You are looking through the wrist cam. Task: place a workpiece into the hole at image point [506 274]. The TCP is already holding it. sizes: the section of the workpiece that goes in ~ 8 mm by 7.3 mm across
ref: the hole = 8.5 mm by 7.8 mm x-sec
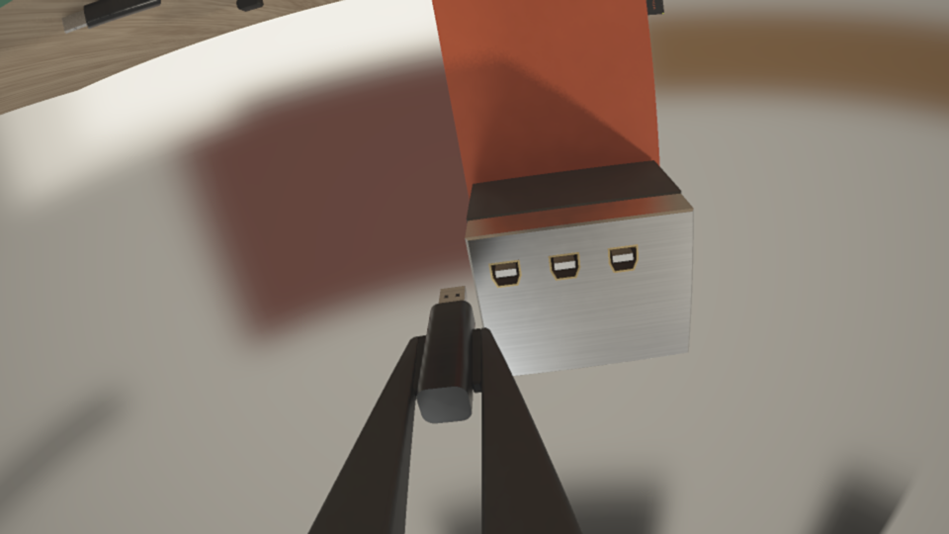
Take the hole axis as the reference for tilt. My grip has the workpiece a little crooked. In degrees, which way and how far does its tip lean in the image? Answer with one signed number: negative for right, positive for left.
2°

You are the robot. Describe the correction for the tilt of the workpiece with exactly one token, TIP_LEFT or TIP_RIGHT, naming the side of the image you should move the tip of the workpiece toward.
TIP_RIGHT

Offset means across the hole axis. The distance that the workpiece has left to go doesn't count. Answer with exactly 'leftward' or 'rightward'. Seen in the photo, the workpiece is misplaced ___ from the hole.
leftward

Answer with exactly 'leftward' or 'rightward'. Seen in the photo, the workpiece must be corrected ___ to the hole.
rightward

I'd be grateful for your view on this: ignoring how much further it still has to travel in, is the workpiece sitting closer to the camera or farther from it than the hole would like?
farther

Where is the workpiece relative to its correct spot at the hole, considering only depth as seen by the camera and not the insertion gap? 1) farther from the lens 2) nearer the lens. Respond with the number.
1

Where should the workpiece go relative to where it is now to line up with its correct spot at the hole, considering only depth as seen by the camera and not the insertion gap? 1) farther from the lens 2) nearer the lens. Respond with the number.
2
